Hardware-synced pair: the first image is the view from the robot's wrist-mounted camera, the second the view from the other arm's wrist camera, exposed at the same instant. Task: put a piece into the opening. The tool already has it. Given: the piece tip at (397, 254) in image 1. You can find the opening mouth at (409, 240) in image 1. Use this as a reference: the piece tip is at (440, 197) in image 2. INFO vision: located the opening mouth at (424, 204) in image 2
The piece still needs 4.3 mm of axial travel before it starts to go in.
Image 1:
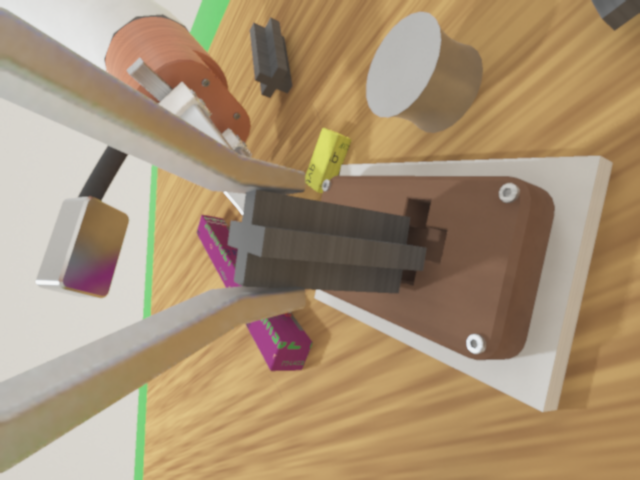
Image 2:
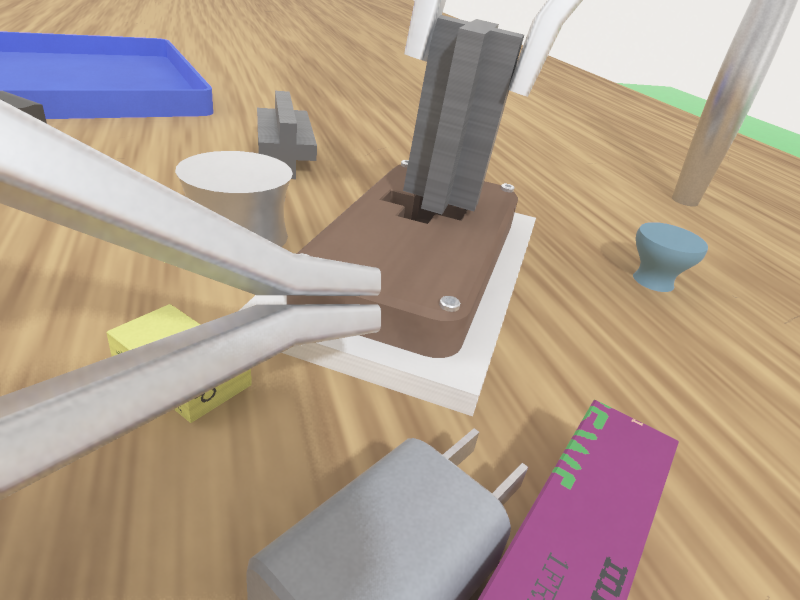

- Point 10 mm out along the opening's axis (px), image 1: (389, 236)
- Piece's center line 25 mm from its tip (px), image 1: (338, 247)
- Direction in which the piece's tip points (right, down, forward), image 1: [0.85, 0.10, 0.52]
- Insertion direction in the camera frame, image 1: [0.83, 0.15, 0.54]
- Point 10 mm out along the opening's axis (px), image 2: (428, 178)
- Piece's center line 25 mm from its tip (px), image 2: (456, 129)
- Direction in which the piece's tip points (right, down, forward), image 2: [-0.17, 0.80, 0.58]
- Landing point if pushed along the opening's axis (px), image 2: (438, 208)
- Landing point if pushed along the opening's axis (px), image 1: (405, 255)
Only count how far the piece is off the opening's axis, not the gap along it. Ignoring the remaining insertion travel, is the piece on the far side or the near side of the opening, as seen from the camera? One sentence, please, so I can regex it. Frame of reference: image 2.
It is on the near side.
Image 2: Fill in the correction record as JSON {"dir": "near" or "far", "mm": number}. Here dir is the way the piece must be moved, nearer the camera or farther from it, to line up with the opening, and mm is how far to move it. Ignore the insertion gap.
{"dir": "far", "mm": 2}
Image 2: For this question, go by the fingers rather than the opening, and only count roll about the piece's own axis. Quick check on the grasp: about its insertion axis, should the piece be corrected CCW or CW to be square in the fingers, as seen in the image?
CCW
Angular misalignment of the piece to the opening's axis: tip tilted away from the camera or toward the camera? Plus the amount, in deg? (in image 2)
2° away
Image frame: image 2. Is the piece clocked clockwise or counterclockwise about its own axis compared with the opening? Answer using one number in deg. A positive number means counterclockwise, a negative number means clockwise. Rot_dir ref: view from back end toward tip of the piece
2
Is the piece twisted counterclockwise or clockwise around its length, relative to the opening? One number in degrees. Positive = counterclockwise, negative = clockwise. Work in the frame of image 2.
2
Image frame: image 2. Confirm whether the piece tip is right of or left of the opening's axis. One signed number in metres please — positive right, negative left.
0.005
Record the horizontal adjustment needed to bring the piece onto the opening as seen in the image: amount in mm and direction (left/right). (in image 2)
5 mm left
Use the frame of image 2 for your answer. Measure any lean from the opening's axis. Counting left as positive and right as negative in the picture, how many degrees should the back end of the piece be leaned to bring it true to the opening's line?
3°
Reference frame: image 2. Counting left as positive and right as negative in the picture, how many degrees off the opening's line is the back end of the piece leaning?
-3°
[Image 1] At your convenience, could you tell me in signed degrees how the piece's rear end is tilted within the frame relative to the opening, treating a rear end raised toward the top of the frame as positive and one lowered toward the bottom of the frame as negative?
-3°
